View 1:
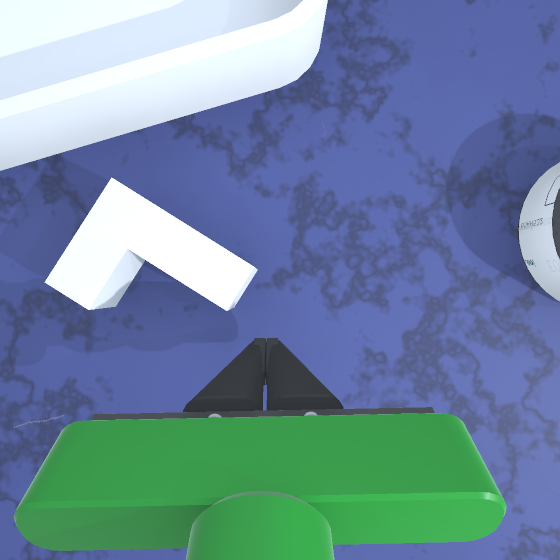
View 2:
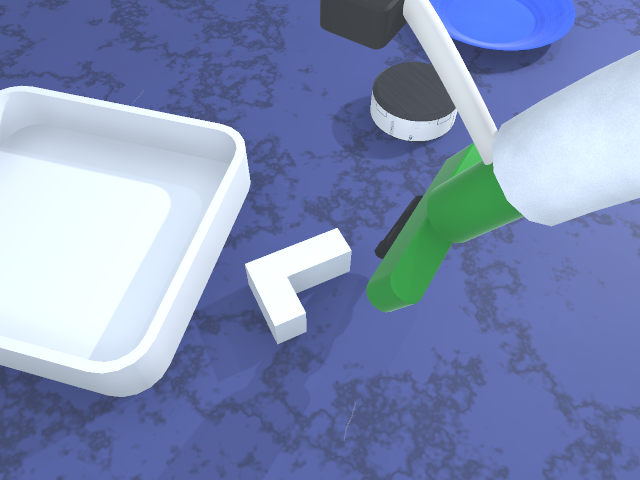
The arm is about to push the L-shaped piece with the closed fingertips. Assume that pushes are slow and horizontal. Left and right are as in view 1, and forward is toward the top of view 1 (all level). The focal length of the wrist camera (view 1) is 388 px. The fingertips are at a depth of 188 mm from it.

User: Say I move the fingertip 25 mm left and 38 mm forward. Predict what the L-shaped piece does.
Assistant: It slides, and turns counterclockwise by about 10° (seen from above).

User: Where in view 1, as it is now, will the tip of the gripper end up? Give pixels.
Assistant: (215, 266)

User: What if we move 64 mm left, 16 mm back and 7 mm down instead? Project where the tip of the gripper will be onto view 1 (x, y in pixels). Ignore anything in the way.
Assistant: (139, 374)

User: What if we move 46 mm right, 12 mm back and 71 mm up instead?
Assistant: (411, 420)

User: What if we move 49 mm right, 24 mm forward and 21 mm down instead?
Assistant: (357, 294)
